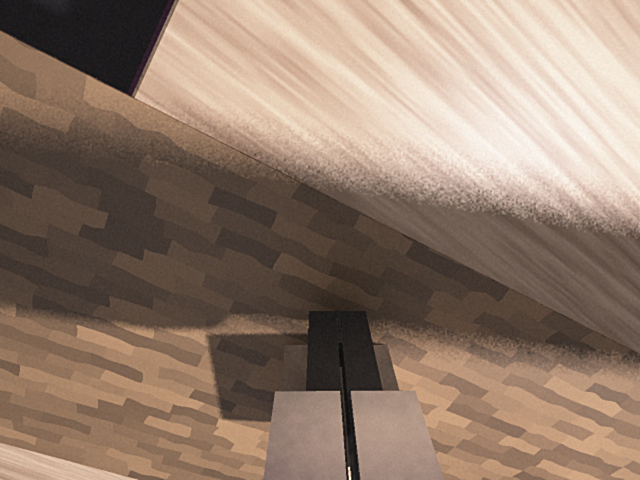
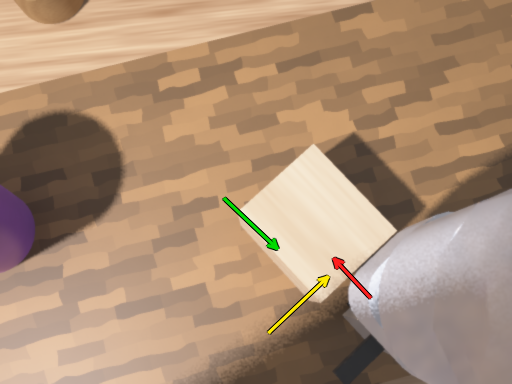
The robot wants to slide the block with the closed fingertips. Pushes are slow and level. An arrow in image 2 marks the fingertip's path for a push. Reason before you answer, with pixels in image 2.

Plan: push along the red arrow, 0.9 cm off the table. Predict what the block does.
Center of mass: (311, 227)
Path: (369, 297) to (334, 259)
Looking along the push, its line passes 0.1 cm right of the center of mass.
That leaves almost no lever to turn it.
Answer: It slides along with almost no turn.
